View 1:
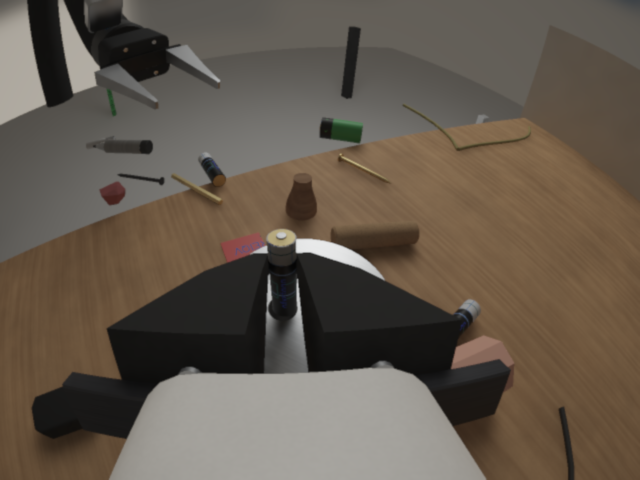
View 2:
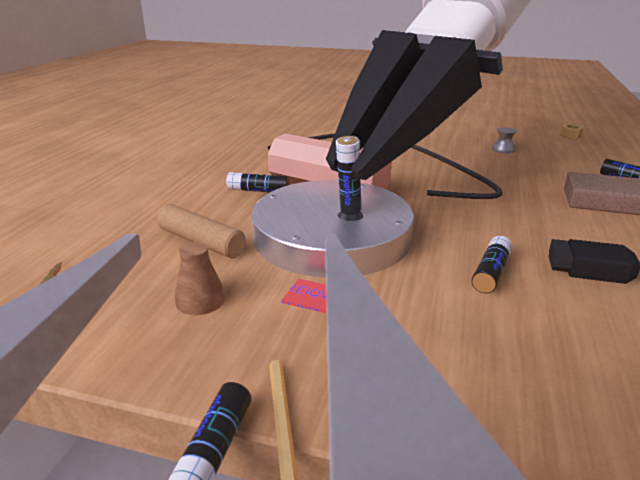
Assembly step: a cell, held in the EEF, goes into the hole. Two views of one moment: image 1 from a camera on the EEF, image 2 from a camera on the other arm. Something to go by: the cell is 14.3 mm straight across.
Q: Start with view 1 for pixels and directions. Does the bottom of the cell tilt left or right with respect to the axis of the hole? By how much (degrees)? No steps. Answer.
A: Right, 1.2°

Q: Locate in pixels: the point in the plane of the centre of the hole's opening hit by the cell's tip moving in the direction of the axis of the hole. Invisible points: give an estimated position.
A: (284, 310)

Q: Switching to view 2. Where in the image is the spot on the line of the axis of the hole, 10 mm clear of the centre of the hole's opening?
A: (351, 201)

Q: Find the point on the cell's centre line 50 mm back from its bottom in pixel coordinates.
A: (347, 140)

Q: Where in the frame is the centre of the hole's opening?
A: (350, 215)

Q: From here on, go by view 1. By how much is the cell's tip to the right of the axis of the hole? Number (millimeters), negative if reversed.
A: 1

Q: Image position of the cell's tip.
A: (284, 307)

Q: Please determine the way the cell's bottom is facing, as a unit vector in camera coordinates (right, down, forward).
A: [-0.04, 0.80, 0.60]

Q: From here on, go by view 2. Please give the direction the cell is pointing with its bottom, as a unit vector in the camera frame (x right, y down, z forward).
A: [0.08, 0.81, 0.58]

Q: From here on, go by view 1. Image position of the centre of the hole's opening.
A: (282, 308)

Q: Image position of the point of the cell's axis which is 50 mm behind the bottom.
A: (281, 237)

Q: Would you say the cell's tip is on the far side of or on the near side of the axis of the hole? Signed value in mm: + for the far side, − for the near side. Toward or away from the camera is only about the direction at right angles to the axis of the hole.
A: -2

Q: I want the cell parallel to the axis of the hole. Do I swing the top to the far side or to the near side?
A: Near side

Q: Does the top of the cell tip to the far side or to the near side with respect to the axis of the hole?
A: Far side

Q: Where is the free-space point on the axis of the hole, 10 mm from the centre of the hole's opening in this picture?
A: (282, 298)

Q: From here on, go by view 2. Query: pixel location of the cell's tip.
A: (350, 209)

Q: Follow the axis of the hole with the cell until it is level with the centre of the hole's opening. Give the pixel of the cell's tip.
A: (350, 213)
